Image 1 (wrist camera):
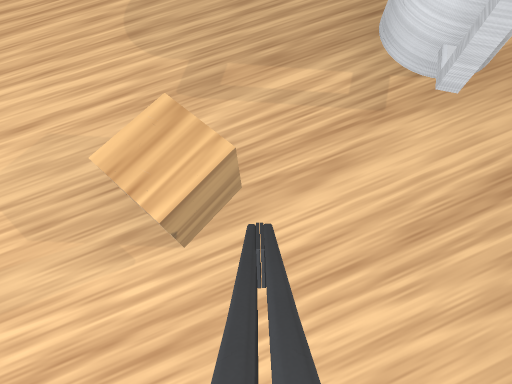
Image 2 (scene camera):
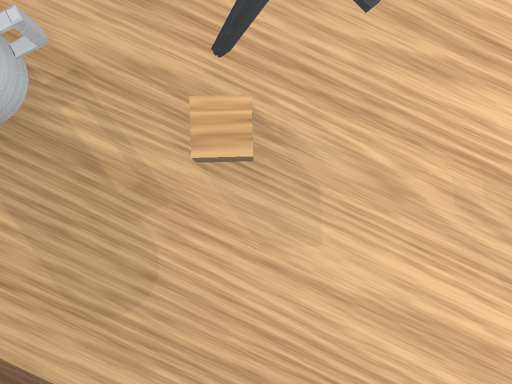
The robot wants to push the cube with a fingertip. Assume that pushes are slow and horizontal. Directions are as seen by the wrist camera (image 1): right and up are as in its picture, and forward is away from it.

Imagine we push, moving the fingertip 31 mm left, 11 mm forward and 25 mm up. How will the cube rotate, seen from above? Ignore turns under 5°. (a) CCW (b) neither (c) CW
b
